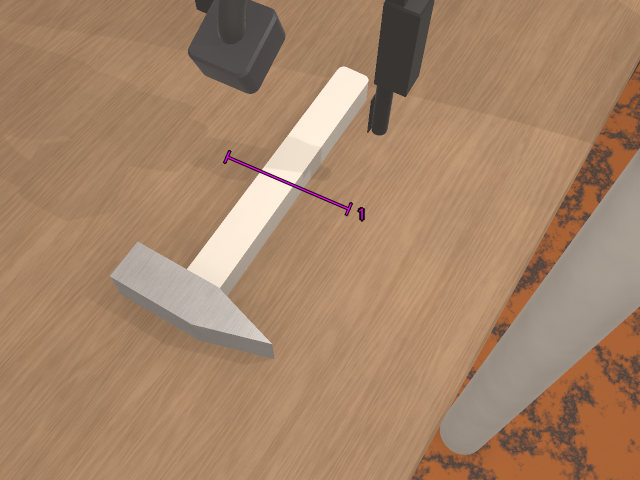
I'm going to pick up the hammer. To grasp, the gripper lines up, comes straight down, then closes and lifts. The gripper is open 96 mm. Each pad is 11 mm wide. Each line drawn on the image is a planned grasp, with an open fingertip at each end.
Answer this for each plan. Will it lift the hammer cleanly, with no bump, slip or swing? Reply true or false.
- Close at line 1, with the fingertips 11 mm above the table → false
